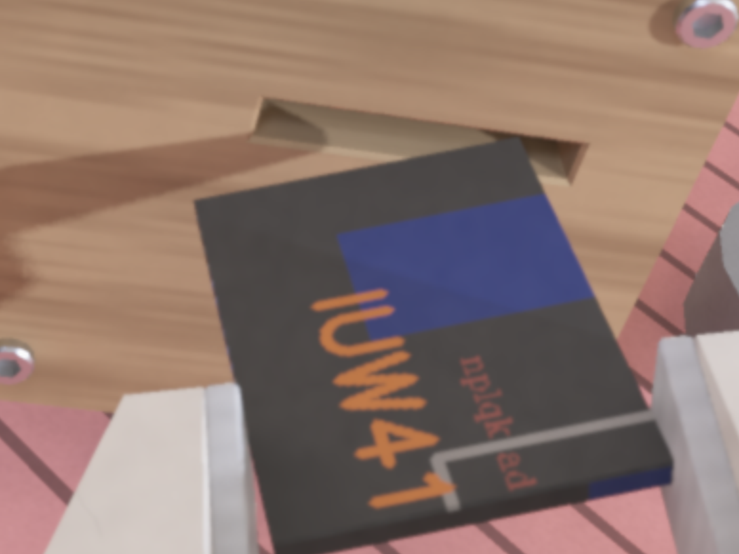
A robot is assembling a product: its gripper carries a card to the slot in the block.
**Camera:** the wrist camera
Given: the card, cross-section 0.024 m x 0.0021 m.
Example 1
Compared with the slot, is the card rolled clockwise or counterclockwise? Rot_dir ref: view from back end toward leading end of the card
counterclockwise
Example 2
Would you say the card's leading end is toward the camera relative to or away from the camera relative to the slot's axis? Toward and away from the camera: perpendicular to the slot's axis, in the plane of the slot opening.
toward
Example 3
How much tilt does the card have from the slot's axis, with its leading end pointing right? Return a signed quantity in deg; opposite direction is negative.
-7
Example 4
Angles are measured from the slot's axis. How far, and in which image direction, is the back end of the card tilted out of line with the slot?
7° to the right
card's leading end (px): [356, 177]
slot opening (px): [419, 142]
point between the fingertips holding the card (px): [447, 407]
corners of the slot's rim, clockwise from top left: [263, 100], [583, 146], [567, 182], [252, 139]
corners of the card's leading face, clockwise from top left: [192, 198], [517, 135], [517, 157], [196, 219]
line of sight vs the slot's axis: 39°
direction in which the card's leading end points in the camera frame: [-0.16, -0.63, 0.76]
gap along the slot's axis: 8.0 mm
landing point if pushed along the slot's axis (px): [346, 110]
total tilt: 7°
